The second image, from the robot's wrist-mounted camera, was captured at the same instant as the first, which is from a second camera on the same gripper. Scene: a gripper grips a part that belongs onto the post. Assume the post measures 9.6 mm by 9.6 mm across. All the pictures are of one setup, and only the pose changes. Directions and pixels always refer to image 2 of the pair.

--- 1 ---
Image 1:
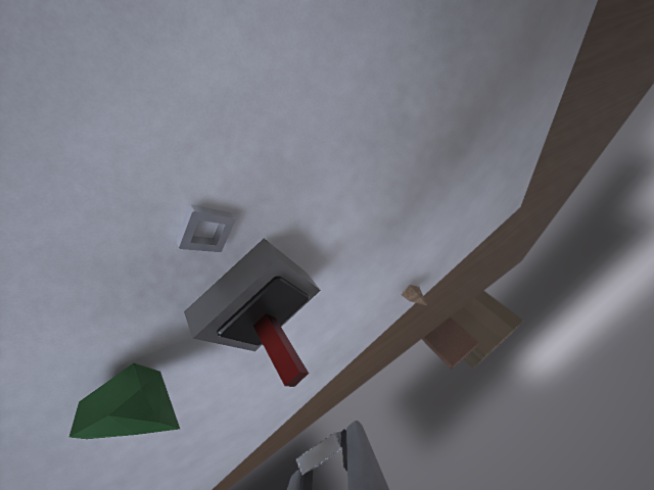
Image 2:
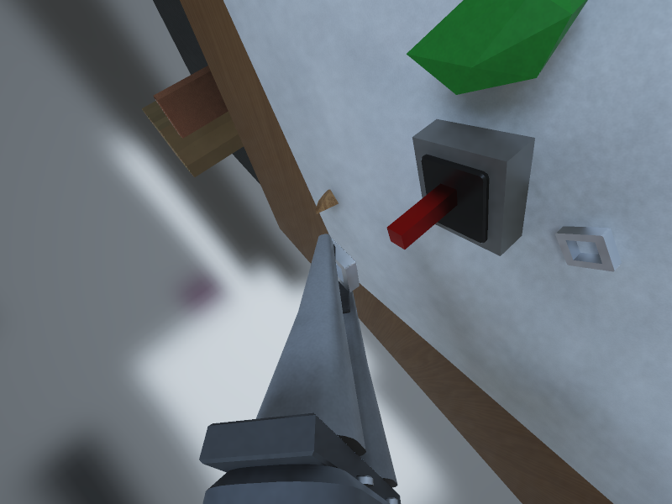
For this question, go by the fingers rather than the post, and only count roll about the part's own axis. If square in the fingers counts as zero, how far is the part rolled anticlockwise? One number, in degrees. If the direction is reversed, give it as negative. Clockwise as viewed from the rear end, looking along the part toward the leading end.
-9
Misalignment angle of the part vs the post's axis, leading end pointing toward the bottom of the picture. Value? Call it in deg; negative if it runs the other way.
6
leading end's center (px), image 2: [345, 261]

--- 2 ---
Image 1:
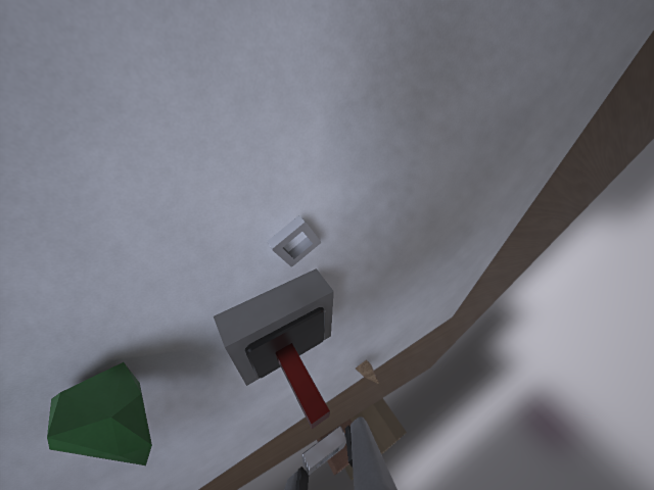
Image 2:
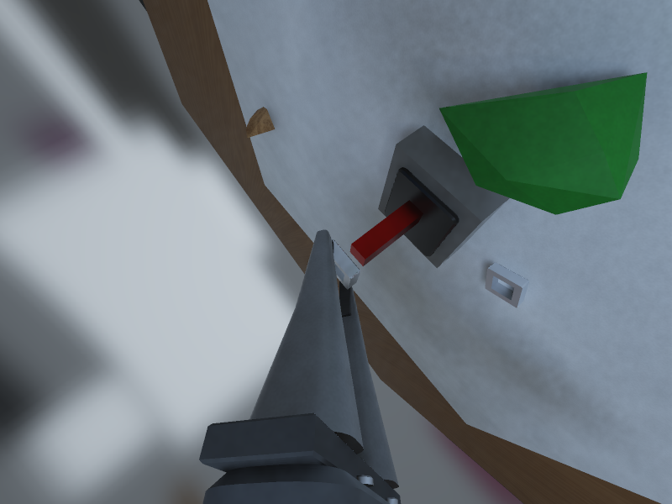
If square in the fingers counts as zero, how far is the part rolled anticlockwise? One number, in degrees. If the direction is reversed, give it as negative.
-31
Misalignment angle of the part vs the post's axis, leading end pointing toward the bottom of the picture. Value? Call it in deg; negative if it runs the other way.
1
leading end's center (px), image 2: [345, 261]

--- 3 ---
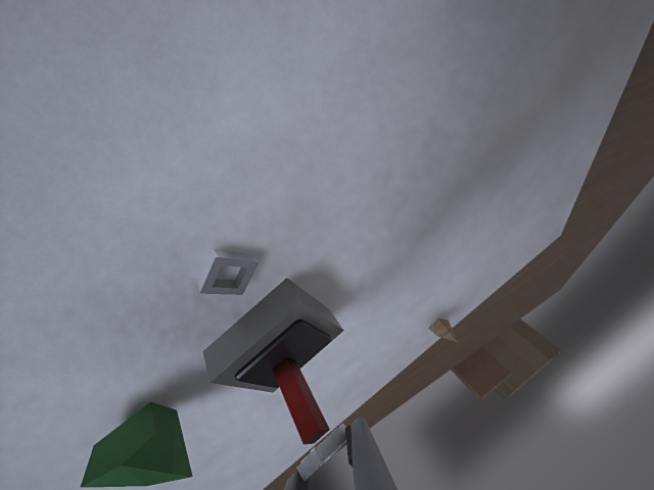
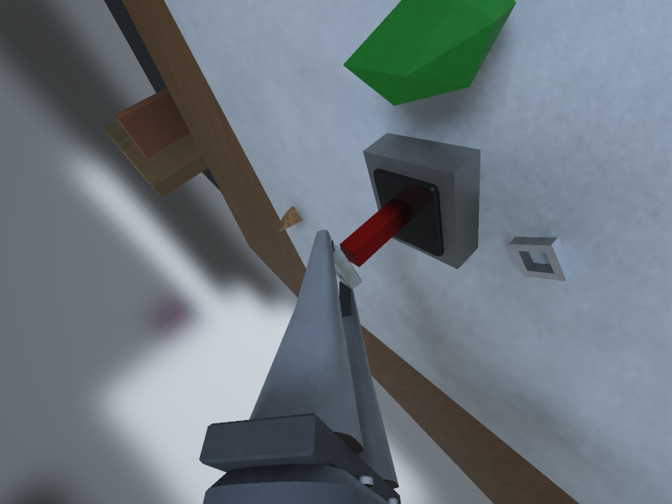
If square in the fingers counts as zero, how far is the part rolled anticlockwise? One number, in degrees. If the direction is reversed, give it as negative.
31
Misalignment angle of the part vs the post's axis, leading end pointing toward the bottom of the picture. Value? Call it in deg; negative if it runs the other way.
5
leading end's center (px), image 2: [345, 261]

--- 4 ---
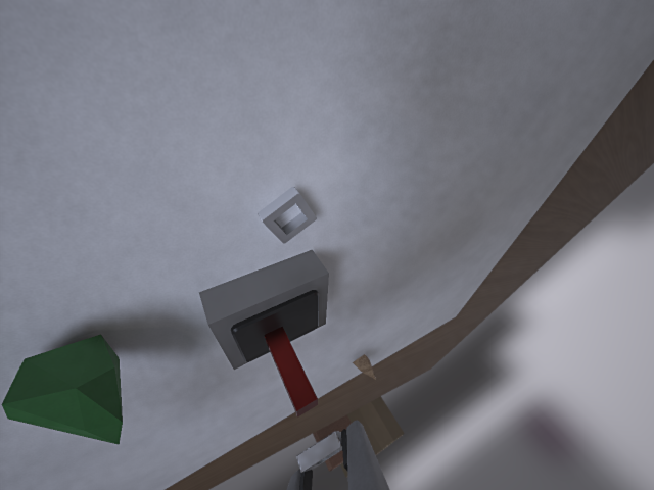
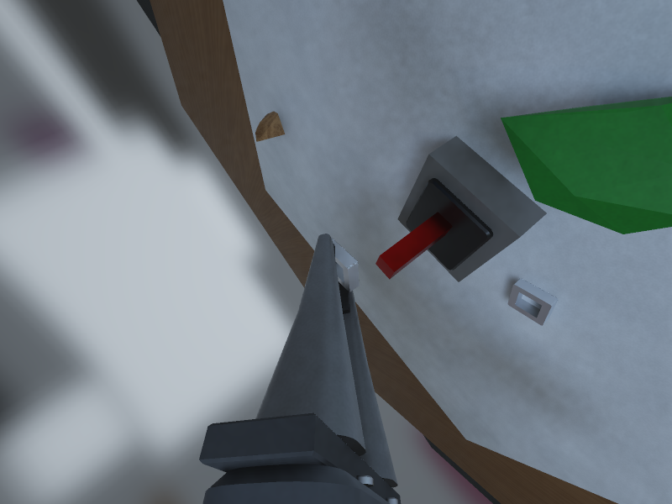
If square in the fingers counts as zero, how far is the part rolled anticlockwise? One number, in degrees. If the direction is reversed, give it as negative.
-12
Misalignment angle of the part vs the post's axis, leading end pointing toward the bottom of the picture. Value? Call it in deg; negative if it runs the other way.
2
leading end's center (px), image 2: [345, 261]

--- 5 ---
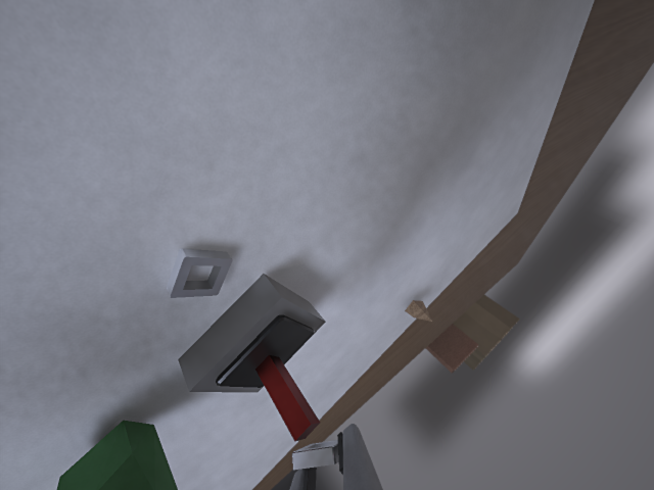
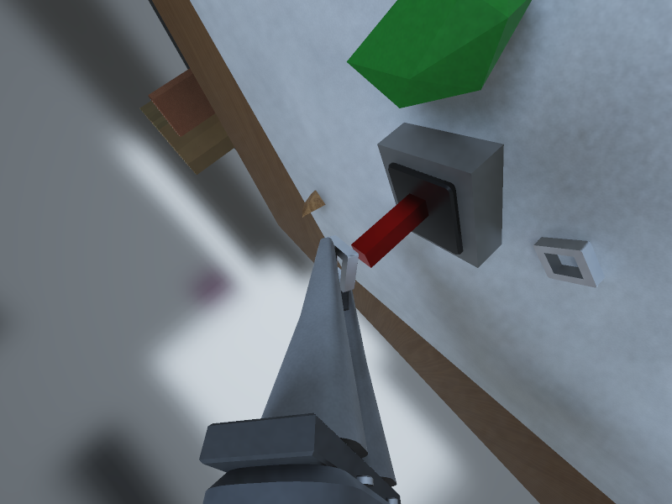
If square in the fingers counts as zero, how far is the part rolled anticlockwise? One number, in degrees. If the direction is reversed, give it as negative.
0
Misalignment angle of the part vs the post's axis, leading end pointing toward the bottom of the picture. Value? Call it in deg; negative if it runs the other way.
22
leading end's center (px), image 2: [344, 261]
